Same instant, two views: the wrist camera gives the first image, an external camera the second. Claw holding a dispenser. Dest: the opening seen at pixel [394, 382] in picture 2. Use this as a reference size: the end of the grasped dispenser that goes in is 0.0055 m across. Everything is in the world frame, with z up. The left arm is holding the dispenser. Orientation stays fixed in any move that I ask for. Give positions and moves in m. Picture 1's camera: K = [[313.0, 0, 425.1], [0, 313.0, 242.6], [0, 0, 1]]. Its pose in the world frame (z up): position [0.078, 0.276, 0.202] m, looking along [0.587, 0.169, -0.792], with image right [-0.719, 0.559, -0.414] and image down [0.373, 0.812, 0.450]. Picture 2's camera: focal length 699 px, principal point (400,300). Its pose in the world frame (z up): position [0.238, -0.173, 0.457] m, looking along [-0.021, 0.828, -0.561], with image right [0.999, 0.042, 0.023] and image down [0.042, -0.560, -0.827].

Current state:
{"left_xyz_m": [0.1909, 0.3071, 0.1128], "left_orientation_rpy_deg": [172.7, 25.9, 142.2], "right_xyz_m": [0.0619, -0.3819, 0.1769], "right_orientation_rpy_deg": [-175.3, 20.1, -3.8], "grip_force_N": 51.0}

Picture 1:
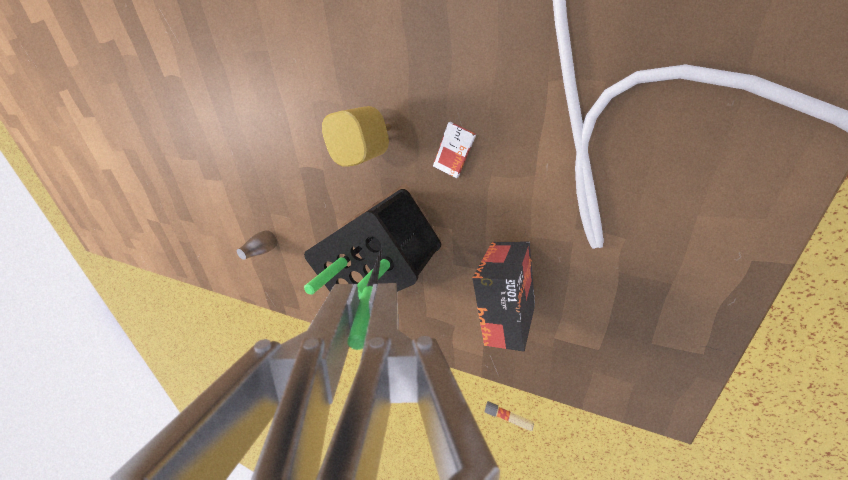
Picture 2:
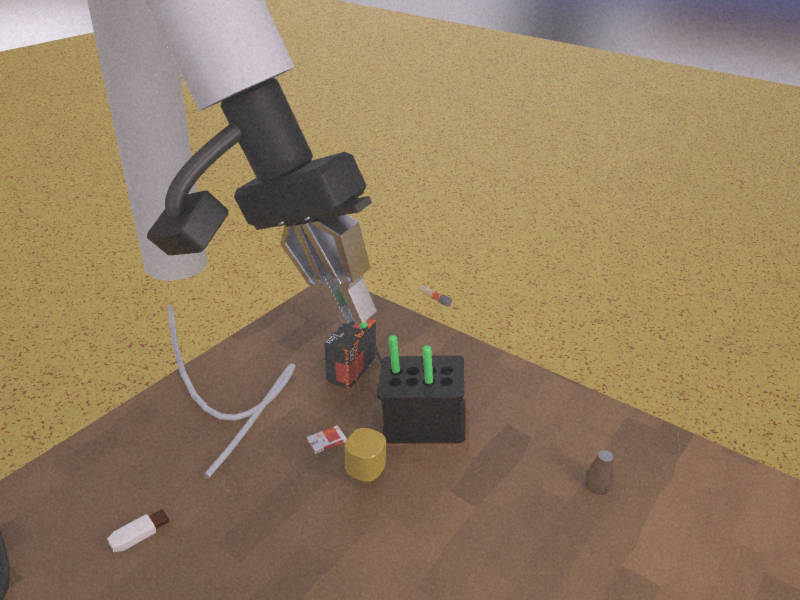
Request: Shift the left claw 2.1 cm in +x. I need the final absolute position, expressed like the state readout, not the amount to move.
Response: [0.2119, 0.3071, 0.1128]
